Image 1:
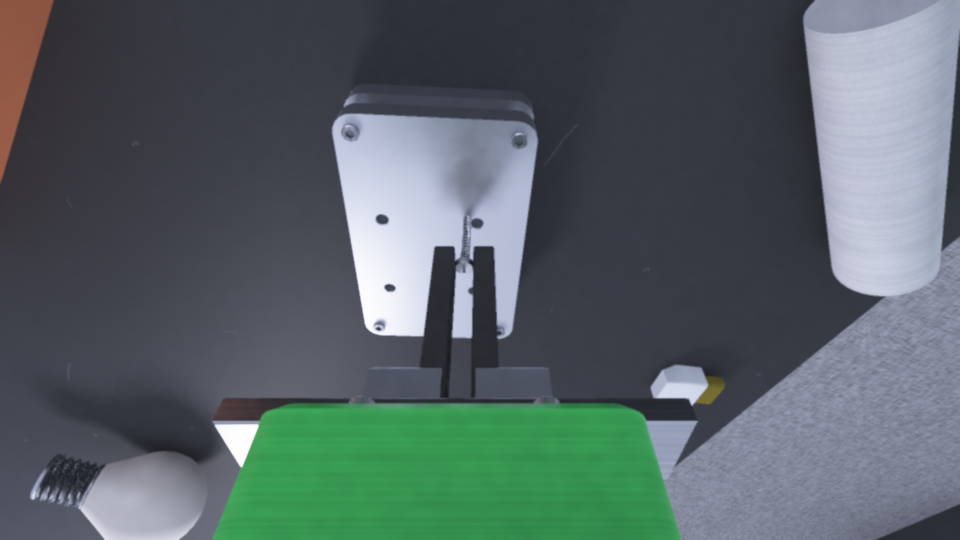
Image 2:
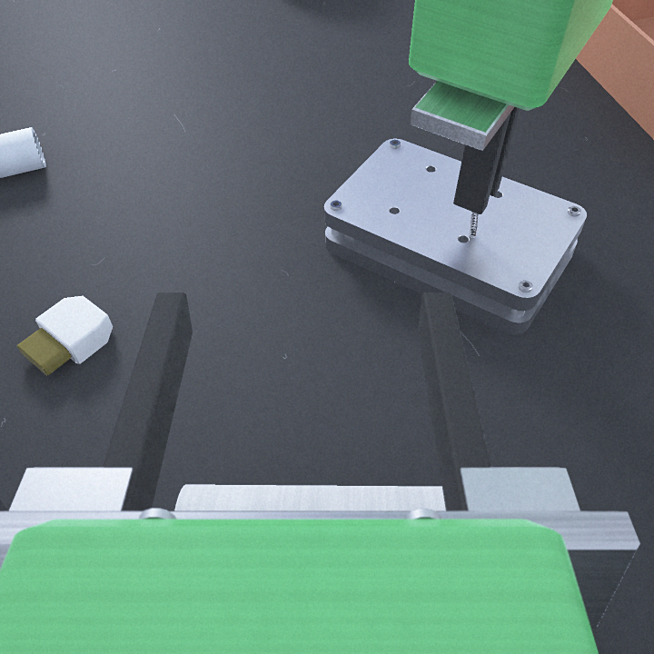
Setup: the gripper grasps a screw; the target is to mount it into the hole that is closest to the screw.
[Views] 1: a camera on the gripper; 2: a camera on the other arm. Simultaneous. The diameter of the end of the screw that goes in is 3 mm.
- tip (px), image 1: (467, 218)
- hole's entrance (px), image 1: (477, 223)
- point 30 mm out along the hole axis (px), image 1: (475, 285)
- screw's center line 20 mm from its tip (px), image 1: (464, 260)
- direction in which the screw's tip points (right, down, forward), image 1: [0.03, -0.72, 0.69]
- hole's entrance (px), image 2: (463, 238)
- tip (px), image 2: (472, 235)
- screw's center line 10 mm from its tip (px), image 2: (474, 216)
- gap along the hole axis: 0 mm
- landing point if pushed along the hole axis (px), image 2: (472, 236)
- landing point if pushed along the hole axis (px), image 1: (467, 217)

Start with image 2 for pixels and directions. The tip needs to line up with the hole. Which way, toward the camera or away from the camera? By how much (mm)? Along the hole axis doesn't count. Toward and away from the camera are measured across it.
toward, 2 mm

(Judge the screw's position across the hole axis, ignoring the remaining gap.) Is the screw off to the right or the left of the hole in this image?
The right

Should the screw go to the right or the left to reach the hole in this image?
The left
